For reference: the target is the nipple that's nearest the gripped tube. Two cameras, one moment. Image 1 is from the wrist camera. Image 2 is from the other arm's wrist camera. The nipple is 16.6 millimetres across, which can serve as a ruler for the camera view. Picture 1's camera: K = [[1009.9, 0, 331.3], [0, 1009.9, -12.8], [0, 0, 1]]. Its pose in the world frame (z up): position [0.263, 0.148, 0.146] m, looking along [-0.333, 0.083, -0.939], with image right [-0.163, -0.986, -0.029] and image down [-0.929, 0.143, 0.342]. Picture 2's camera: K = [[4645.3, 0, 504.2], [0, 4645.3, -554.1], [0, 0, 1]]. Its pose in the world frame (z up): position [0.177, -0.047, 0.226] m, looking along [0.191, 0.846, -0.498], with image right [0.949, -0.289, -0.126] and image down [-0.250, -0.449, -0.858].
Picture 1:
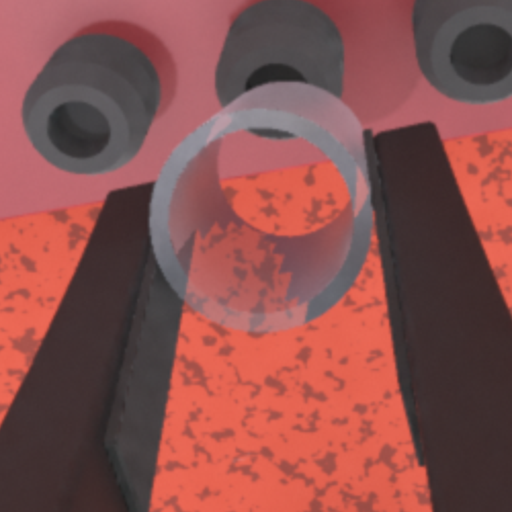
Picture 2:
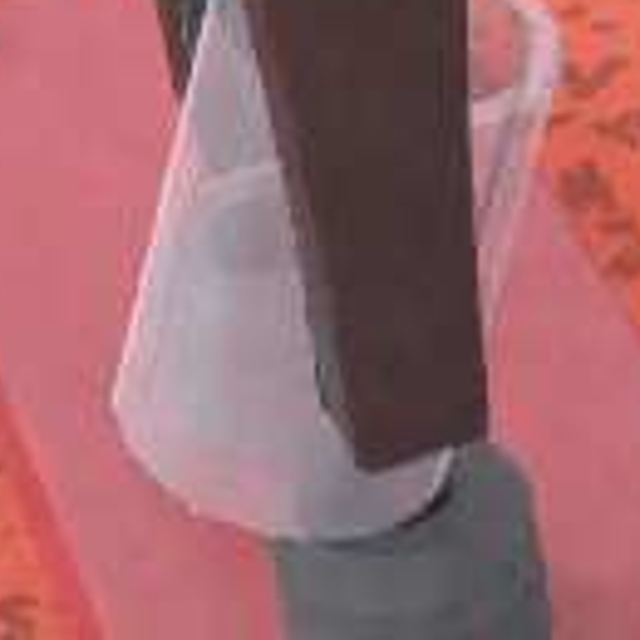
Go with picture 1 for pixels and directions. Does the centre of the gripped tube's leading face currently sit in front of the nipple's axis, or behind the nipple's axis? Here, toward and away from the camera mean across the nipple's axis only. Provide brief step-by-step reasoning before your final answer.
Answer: Picture 1: leading end at (287, 165), nipple at (276, 93)
Picture 2: leading end at (281, 427), nipple at (394, 481)
Let g be the gap along the axis, d the offset away from picture 1's camera, and s the offset to the right in picture 1
s ≈ 2.7 mm
In picture 1 it looks 8.4 mm out along the axis: 0.44 g + 0.9 d - 0.02 s = 8.4
In picture 2 it looks 4.4 mm out along the axis: 0.74 g + 0.11 d - 0.66 s = 4.4
Solving: g = 7.5 mm, d = 5.7 mm
=> behind
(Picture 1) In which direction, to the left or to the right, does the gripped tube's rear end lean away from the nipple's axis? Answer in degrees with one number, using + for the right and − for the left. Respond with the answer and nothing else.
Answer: -4
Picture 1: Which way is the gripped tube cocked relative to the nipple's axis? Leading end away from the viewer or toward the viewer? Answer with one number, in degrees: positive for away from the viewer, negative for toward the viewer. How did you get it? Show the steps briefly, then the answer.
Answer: If it were straight, the gripped tube would be seen about 30° from end-on
It's seen about 11° from end-on
Its rear end leans 30 - 11 = 19° toward the viewer, so its leading end points away from the viewer
=> 19
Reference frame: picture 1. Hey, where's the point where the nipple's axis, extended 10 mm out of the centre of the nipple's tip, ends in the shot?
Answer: (270, 130)
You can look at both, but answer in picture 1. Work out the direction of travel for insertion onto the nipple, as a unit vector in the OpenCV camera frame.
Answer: [0.03, -0.34, 0.94]
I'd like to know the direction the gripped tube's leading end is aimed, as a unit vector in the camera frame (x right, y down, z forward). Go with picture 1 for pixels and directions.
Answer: [0.04, 0.01, 1.00]
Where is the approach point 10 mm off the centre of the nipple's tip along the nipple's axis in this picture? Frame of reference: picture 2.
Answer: (371, 357)
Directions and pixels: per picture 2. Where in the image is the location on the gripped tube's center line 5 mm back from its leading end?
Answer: (298, 361)
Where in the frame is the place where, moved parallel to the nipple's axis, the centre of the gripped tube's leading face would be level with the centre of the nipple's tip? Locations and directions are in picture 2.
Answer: (299, 519)
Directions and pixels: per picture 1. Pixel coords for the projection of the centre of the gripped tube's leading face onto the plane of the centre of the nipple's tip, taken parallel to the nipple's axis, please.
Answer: (291, 136)
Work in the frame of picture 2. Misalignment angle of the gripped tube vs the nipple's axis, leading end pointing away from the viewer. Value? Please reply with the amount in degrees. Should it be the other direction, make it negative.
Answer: 0
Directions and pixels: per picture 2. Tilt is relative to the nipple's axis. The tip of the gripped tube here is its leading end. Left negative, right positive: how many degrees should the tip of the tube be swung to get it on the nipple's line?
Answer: 21°
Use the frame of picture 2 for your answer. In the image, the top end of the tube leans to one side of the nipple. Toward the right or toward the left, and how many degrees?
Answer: Toward the right, 21°
